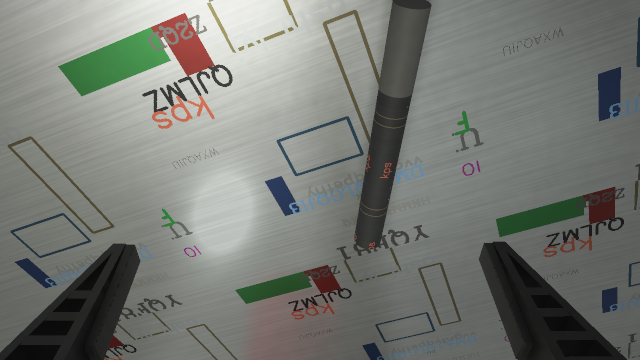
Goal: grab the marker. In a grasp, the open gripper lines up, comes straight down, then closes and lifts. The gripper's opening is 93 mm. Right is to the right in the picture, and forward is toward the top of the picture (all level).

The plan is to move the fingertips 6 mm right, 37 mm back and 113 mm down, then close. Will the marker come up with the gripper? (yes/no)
yes

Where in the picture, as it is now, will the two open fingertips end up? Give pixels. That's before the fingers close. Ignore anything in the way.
(231, 136) and (414, 136)

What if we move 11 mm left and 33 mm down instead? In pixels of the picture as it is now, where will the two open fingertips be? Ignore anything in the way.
(134, 177) and (419, 176)

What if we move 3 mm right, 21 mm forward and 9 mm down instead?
(139, 169) and (499, 168)

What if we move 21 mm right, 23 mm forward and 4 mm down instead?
(206, 174) and (581, 173)
